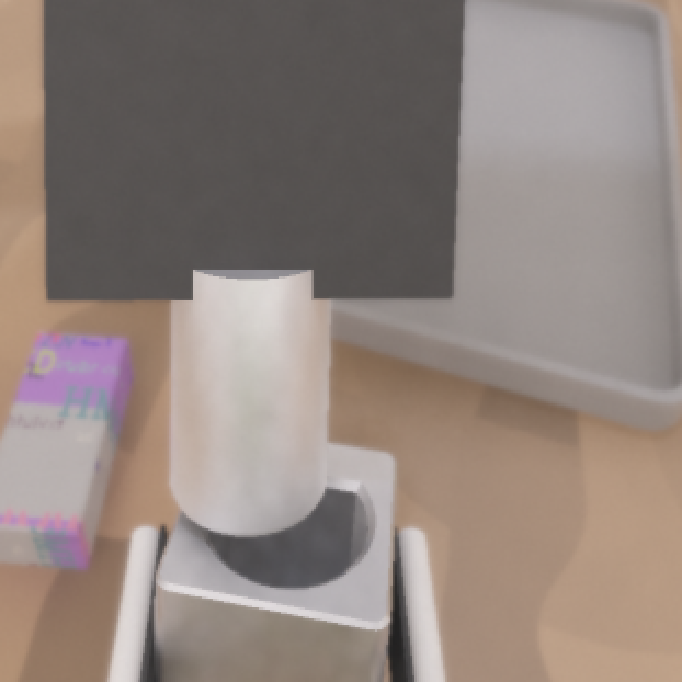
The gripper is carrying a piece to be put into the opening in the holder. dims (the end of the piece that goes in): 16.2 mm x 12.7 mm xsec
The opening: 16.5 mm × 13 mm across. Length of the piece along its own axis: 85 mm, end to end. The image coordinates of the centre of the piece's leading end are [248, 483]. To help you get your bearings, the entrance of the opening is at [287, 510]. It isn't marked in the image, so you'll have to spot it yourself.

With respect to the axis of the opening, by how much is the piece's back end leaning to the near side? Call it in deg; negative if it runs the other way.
-7
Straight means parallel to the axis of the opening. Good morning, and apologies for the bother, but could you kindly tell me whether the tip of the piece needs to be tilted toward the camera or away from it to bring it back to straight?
Away
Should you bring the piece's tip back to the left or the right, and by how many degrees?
The left, 2°
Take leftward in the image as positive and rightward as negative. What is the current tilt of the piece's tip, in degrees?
-2°
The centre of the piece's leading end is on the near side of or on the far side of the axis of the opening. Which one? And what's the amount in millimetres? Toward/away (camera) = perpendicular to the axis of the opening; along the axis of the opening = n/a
far side, 2.3 mm
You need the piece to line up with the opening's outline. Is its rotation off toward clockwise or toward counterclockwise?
It's off toward counterclockwise.
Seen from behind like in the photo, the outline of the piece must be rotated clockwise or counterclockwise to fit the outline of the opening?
clockwise
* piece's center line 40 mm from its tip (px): [254, 104]
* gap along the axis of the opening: 0.9 mm
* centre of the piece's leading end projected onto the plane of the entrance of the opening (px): [248, 490]
